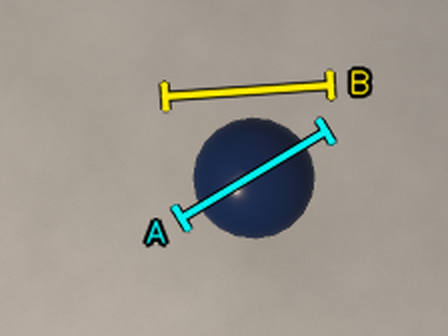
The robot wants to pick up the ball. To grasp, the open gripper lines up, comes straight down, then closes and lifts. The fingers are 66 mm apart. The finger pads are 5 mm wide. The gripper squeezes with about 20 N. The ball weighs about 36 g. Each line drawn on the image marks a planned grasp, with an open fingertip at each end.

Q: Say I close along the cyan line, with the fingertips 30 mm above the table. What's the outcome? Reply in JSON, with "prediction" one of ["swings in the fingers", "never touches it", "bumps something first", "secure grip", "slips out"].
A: {"prediction": "secure grip"}
